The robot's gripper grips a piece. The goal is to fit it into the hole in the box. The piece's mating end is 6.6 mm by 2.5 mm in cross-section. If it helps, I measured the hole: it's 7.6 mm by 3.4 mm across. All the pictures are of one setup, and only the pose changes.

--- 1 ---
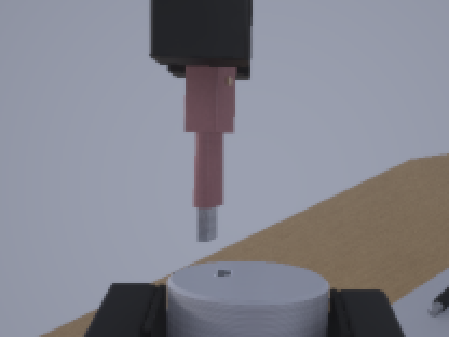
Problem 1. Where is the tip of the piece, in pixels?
(207, 239)
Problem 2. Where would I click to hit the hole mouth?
(223, 272)
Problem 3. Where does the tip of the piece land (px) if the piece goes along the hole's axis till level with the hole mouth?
(206, 269)

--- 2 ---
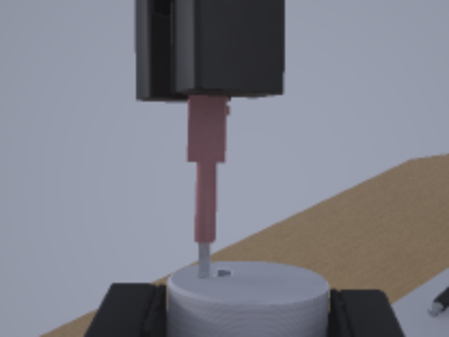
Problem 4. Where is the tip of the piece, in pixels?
(204, 275)
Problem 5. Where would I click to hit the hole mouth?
(223, 272)
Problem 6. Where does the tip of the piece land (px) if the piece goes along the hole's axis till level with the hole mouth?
(204, 276)
